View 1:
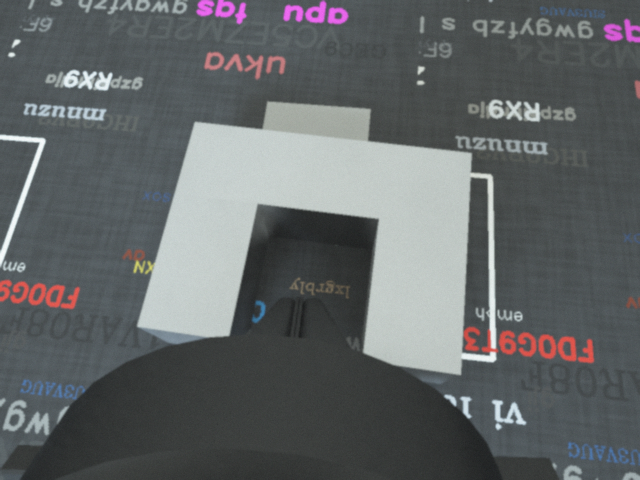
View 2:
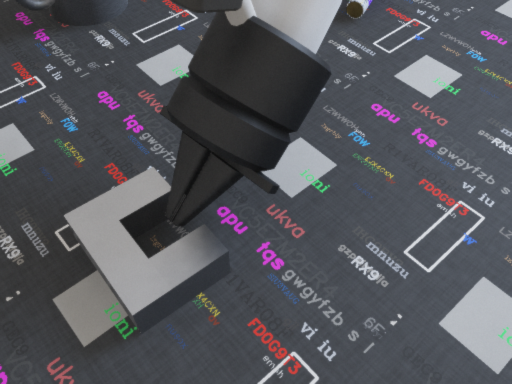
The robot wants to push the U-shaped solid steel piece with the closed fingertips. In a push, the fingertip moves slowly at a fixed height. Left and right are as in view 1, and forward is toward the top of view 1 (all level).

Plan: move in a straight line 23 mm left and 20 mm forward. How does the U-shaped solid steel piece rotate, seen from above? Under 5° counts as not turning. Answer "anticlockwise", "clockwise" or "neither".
clockwise
